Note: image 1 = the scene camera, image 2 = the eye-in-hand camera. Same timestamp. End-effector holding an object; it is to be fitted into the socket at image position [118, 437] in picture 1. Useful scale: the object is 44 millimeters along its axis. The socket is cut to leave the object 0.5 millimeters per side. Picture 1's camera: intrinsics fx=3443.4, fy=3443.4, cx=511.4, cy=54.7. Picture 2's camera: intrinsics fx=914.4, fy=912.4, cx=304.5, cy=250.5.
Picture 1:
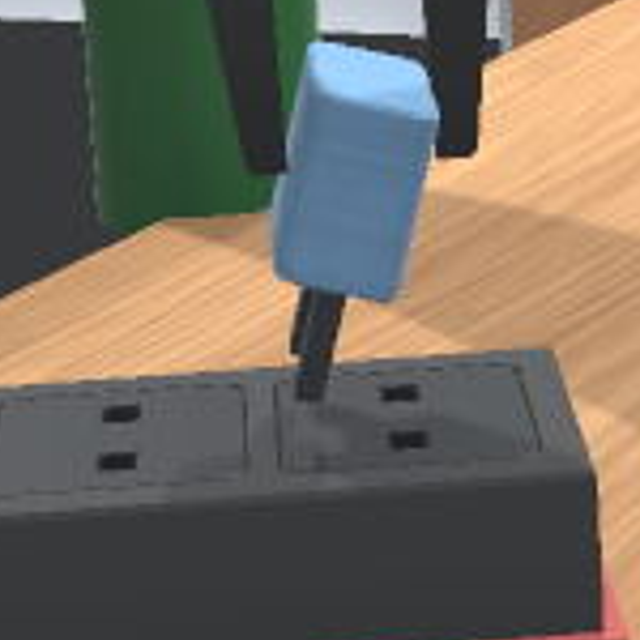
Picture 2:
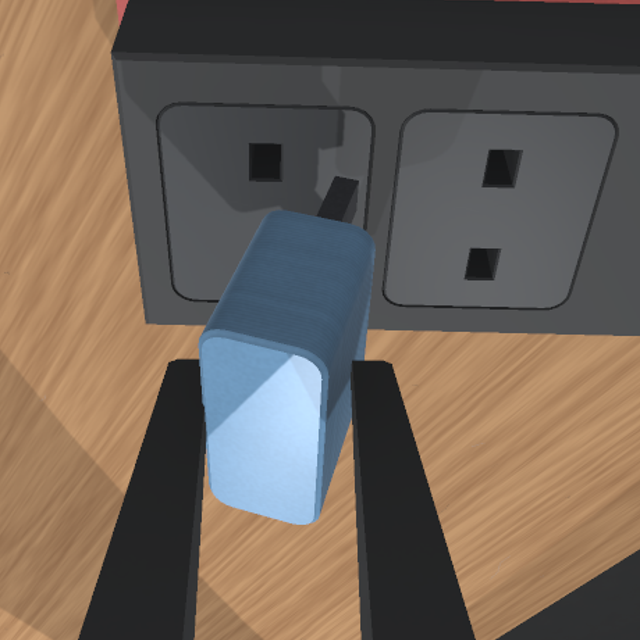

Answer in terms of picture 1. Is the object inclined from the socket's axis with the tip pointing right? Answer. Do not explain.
no
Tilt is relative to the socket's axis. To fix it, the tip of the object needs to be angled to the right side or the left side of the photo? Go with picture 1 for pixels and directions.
It needs to be angled to the right side.
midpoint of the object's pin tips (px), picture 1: (304, 373)
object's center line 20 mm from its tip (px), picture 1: (335, 239)
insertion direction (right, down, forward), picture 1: [0.05, 0.98, 0.20]
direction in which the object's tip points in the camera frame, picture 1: [-0.23, 0.96, 0.17]
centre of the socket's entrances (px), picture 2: (491, 218)
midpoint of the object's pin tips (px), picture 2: (343, 242)
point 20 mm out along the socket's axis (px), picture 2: (509, 296)
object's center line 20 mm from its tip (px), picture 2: (310, 321)
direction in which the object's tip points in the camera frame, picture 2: [0.29, -0.63, 0.72]
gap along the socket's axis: 7 mm
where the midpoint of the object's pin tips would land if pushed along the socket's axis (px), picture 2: (342, 216)
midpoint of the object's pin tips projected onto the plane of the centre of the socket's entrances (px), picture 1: (307, 422)
